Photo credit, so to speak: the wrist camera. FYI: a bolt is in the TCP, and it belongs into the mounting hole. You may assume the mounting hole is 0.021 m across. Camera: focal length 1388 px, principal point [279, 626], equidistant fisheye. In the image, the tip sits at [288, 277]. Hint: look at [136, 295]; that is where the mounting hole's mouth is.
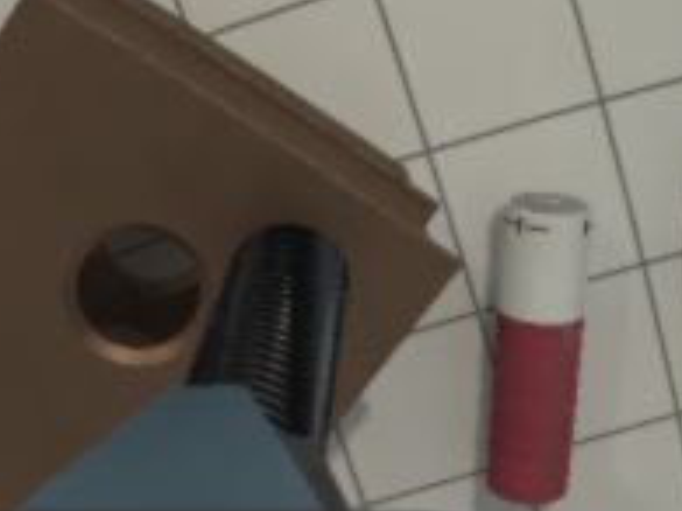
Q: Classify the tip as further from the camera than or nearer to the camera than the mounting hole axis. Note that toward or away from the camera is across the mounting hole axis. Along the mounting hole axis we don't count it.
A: nearer
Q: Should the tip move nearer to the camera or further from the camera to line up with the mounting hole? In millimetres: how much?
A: further, 6.8 mm
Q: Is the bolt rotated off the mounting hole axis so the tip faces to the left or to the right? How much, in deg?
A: right, 5.1°
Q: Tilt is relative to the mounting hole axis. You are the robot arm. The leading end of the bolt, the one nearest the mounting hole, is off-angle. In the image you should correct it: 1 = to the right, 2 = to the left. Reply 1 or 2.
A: 2
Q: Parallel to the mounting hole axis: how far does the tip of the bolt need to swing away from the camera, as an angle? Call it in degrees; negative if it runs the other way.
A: 1.0
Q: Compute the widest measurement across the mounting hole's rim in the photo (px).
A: 127 px
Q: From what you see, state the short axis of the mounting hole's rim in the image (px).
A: 118 px
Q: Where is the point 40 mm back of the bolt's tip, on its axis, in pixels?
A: [264, 374]
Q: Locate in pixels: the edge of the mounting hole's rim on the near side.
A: [143, 235]
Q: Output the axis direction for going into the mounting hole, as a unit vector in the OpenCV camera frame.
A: [0.00, -0.55, 0.83]
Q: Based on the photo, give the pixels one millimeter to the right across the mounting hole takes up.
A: 6.1
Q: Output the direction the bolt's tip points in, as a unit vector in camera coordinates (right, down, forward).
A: [0.09, -0.55, 0.83]
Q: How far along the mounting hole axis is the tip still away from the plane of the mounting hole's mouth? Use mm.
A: 1.0 mm
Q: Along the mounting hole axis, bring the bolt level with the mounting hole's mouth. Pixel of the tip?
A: [288, 275]
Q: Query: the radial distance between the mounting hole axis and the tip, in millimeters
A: 25.1 mm
